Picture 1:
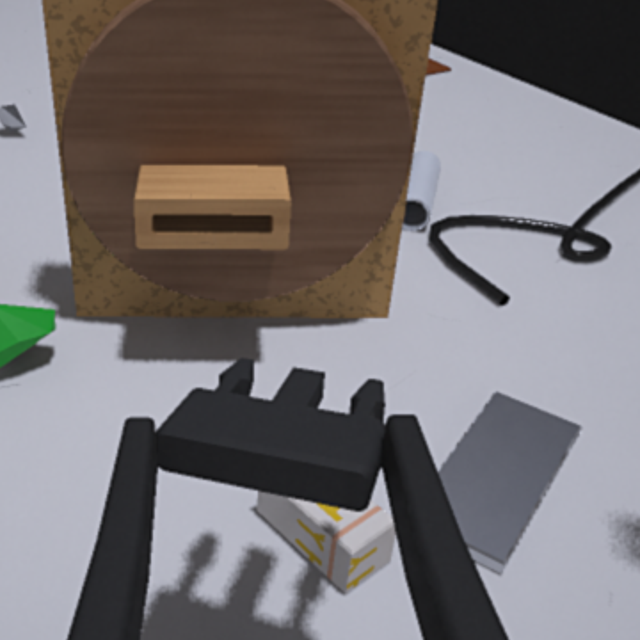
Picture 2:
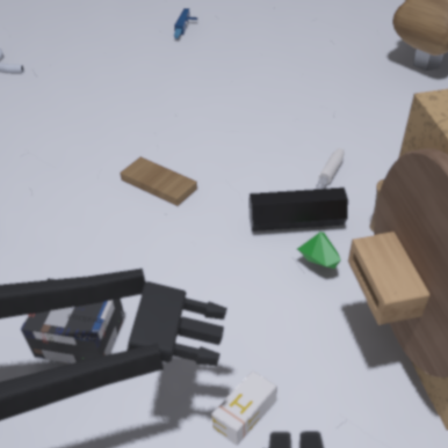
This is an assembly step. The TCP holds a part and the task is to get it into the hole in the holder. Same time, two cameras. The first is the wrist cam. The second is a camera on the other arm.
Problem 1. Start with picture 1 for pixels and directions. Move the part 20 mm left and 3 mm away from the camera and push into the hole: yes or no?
No. Tilt the part's rear end 18 degrees right and 17 degrees away from the camera, pivoting on its leading end. Then make that move, and guide it straight in.
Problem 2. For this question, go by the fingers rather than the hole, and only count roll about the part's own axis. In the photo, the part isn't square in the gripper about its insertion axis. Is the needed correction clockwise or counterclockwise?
Counterclockwise
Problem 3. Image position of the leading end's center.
(308, 381)
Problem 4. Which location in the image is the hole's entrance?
(212, 224)
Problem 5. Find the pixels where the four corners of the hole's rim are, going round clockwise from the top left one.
(151, 214), (273, 214), (272, 234), (152, 234)
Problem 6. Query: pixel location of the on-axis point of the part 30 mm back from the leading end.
(269, 449)
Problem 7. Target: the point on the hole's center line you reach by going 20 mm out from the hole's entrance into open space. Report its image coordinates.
(212, 262)
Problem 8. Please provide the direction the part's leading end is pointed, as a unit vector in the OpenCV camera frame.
[0.33, -0.32, 0.89]
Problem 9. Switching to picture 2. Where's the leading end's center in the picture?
(222, 336)
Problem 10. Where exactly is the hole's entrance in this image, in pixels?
(365, 281)
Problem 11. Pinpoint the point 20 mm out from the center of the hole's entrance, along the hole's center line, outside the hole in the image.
(325, 288)
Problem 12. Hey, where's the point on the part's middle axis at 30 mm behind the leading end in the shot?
(153, 319)
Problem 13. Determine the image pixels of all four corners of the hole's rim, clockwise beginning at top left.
(353, 251), (379, 302), (376, 311), (352, 261)
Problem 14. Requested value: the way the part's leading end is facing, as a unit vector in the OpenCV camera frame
[0.96, 0.23, 0.15]
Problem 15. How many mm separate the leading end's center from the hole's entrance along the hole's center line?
74 mm
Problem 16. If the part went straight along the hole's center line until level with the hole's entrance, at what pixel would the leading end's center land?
(382, 305)
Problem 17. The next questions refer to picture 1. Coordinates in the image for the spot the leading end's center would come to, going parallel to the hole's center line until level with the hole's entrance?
(284, 210)
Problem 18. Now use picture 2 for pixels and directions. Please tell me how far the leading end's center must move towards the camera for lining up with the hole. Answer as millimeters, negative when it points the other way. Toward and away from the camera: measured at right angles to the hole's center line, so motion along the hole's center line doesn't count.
-16
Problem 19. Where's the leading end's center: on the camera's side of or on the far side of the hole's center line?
Camera's side
